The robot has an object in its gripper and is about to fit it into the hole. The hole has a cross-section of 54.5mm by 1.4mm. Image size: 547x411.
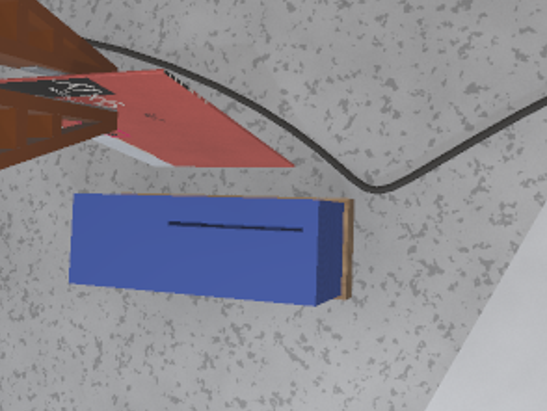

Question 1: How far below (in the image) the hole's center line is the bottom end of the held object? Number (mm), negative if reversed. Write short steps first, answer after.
Tip at [221, 165], hole at [231, 225]
Gap along the axis ≈ 14.2 mm
Pushed straight in, it lands at [238, 169]
Its miss has a component of 57.0 px toward the top of the picture
Scale that way ≈ 2.7 px/mm
Offset = 57.0 / 2.7 = 21.1 mm
=> -21.1

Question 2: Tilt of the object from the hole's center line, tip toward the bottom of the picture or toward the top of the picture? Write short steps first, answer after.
Tip at [221, 165]
50 mm back along its center line: [144, 124]
If it were straight, that would be at [143, 149]
The difference has a component of 25.7 px toward the top of the picture
At about 3.63 px/mm, that's 25.7 / 3.63 = 7.1 mm
Its rear end leans asin(7.1 / 50) = 8° that way, so its tip points toward the bottom of the picture
=> down

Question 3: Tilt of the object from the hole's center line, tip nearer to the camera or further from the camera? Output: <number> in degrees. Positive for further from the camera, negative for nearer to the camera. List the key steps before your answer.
Tip at [221, 165]
50 mm back along its center line: [144, 124]
If it were straight, that would be at [143, 149]
The difference has a component of 1.9 px further from the camera
At about 3.11 px/mm, that's 1.9 / 3.11 = 0.6 mm
Its rear end leans asin(0.6 / 50) = 1° that way, so its tip points nearer to the camera
=> -1

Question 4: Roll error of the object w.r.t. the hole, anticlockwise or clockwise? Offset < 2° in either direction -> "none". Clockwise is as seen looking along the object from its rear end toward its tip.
none
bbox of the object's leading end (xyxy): [158, 164, 291, 167]
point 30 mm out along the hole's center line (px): [193, 226]
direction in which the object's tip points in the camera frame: [0.36, 0.22, 0.91]
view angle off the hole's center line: 24°
